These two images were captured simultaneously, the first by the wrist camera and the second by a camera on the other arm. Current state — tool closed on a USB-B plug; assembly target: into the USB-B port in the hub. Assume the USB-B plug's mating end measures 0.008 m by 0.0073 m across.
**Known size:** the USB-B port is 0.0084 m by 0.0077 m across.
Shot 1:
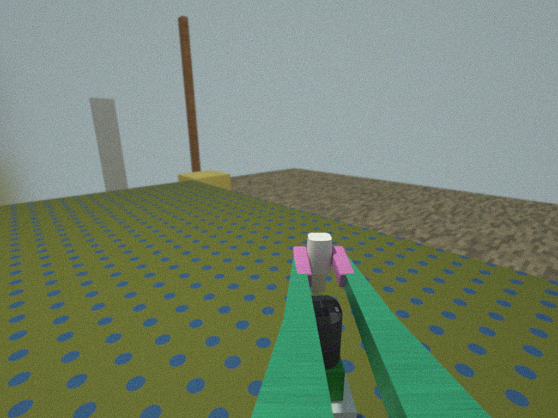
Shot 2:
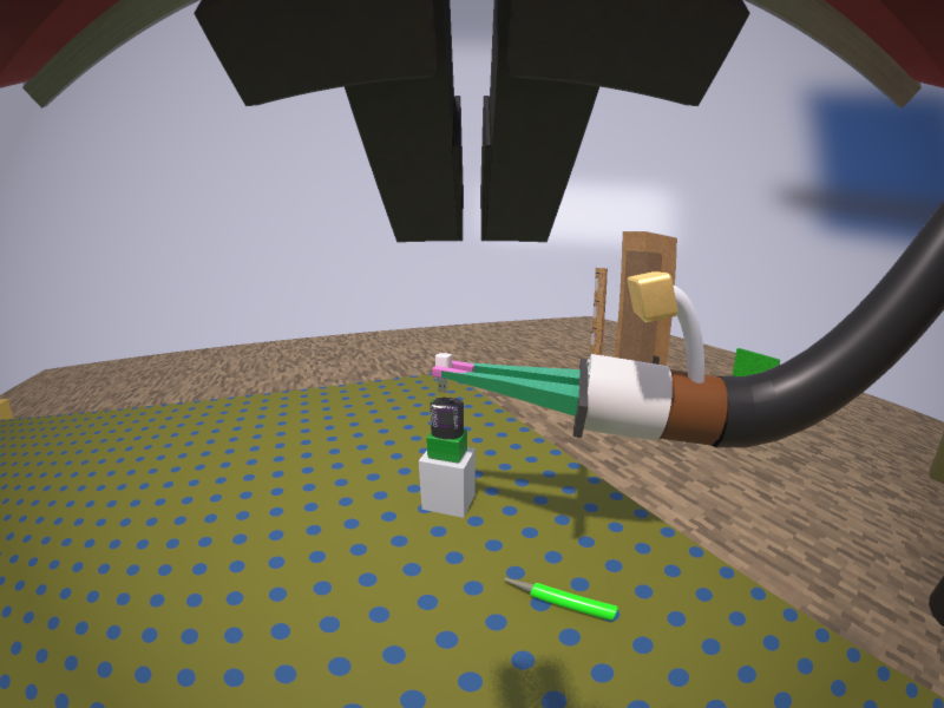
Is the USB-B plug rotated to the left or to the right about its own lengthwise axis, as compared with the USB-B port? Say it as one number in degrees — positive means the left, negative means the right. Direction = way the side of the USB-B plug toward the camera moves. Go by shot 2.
+1
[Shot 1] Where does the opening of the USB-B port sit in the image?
[322, 312]
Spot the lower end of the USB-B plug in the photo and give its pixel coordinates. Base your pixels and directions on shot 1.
[317, 289]
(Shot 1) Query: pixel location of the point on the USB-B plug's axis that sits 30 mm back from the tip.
[319, 239]
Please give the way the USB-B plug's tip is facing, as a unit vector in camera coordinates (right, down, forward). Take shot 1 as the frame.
[0.01, 0.96, 0.28]
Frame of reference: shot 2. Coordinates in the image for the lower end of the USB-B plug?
[443, 391]
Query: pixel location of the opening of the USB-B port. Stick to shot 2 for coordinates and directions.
[451, 402]
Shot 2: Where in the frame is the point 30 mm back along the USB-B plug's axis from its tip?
[443, 357]
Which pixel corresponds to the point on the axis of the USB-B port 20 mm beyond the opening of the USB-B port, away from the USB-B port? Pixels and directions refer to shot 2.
[451, 381]
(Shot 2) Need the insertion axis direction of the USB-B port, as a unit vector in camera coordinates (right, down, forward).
[-0.01, 0.97, 0.25]
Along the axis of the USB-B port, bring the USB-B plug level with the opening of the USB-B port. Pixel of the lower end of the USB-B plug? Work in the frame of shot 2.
[444, 402]
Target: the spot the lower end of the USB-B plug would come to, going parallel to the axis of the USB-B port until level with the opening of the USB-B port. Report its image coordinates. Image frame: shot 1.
[317, 305]
